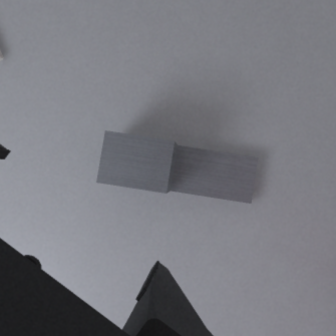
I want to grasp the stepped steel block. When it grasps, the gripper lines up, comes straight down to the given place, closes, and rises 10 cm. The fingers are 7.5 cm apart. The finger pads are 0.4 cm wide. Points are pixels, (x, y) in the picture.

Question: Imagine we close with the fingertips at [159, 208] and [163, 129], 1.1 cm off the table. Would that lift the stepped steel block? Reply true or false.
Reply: true
